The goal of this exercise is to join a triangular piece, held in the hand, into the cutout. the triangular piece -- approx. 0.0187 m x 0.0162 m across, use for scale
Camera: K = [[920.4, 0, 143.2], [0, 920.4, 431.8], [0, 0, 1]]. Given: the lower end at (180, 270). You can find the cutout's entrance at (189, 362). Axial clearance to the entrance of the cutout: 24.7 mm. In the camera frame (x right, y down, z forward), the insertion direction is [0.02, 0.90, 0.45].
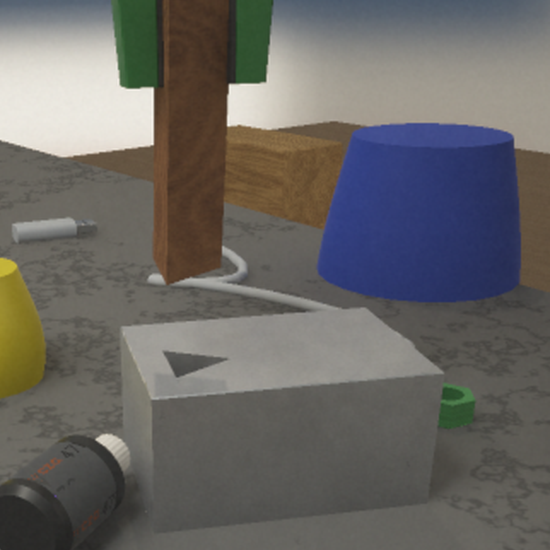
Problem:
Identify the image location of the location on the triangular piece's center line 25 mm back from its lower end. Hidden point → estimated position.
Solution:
(182, 173)

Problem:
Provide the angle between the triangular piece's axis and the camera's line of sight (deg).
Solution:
69

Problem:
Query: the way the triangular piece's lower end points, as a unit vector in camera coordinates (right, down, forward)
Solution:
[0.00, 0.85, 0.52]

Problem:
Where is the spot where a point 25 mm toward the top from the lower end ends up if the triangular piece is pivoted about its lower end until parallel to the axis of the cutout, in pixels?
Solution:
(179, 171)

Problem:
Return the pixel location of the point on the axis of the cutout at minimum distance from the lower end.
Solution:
(190, 272)

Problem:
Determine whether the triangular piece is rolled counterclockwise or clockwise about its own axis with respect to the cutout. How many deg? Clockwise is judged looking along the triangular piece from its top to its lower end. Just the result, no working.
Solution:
0 degrees

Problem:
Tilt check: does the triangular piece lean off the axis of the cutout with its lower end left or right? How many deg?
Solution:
1 degree left

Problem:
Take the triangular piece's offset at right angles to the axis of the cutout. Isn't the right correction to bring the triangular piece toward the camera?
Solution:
Yes

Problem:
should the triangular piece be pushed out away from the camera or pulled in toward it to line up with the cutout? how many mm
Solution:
pulled in toward the camera, 2.0 mm

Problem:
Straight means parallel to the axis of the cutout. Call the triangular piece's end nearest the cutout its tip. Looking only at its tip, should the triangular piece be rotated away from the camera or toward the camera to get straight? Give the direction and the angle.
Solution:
Toward the camera, 5°

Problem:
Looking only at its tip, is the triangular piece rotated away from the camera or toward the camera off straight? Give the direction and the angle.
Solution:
Away from the camera, 5°
